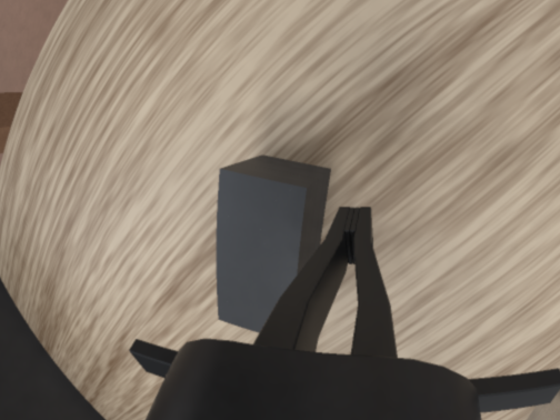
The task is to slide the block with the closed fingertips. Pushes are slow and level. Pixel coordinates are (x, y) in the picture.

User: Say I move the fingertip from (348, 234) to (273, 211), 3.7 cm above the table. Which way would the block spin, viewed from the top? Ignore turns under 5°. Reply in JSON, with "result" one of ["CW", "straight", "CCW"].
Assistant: {"result": "CCW"}
